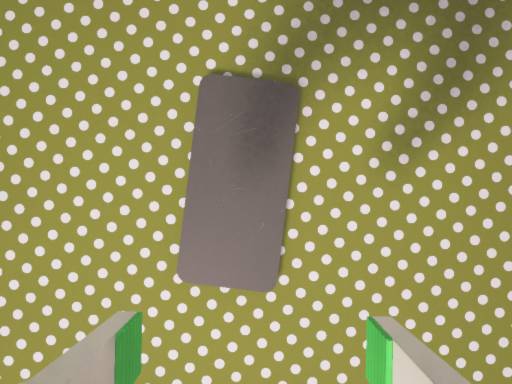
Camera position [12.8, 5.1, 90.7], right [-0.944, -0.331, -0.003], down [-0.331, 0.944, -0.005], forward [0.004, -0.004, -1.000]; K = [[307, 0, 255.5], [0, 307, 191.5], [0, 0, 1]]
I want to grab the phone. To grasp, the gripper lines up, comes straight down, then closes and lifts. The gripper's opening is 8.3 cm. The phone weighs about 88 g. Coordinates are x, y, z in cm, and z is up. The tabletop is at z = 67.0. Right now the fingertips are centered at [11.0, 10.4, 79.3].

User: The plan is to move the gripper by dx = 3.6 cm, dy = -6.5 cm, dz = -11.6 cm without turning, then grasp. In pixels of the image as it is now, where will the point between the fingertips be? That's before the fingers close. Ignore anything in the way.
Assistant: [238, 170]

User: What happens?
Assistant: It's held firmly, and lifts cleanly.

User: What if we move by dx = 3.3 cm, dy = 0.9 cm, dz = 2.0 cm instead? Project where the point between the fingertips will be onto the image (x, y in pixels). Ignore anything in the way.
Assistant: [141, 368]

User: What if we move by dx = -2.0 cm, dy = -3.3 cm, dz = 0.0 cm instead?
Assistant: [334, 278]

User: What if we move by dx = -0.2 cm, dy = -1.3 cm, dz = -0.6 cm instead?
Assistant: [268, 306]
